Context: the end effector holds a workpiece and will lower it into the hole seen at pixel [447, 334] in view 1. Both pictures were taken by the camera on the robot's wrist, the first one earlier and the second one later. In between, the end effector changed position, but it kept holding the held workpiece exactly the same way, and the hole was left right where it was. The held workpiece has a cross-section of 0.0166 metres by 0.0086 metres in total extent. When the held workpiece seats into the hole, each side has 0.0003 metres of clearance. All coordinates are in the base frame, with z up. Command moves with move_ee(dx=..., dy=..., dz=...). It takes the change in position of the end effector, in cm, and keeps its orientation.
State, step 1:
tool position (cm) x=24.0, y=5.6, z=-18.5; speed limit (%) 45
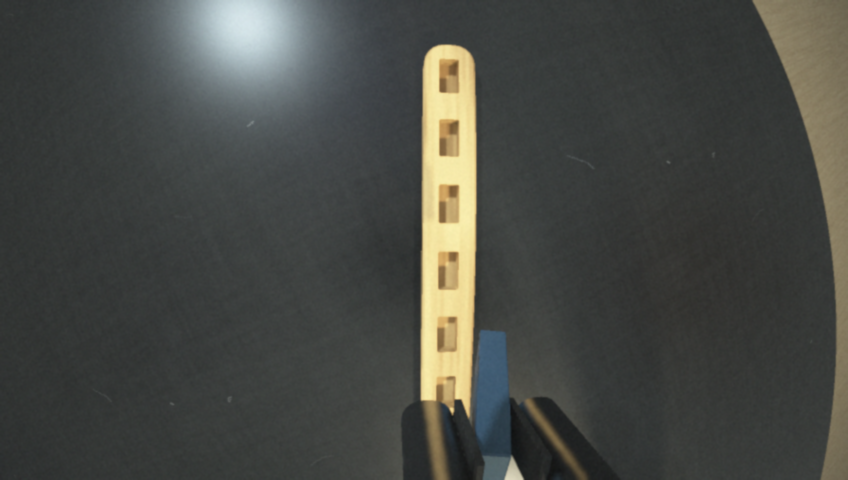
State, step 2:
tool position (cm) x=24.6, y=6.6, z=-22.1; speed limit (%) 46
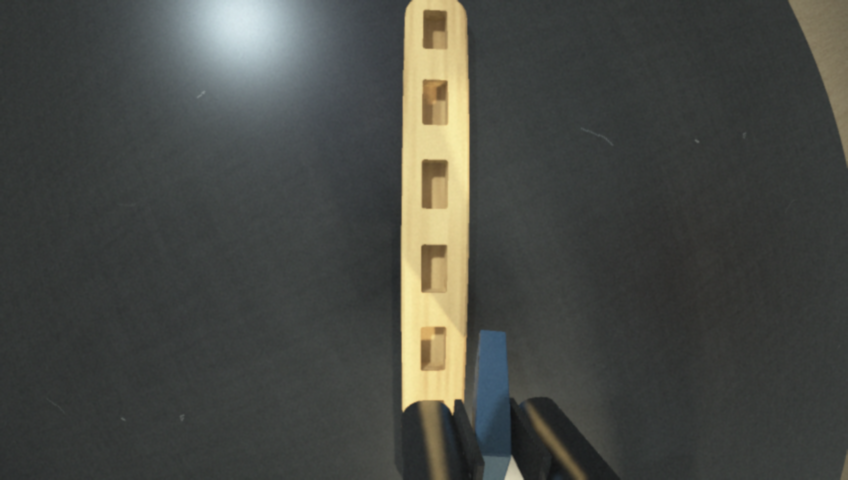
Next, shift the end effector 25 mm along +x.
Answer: move_ee(dx=2.5, dy=0.0, dz=0.0)
